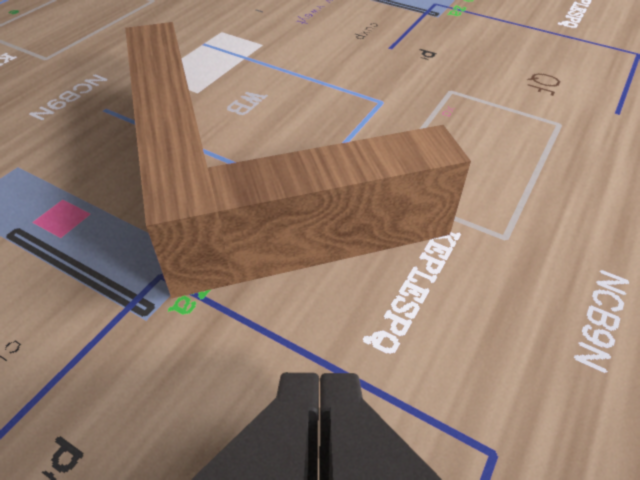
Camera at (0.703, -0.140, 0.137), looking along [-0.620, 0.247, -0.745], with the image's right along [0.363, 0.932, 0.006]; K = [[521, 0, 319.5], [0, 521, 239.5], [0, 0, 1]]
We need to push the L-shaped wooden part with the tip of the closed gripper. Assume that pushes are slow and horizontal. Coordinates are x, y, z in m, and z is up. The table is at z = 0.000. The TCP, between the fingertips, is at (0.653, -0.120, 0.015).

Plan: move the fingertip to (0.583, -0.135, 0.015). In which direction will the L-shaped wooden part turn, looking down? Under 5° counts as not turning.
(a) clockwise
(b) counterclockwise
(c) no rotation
a

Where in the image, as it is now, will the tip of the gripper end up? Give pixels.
(196, 228)

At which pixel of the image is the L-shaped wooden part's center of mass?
(233, 164)
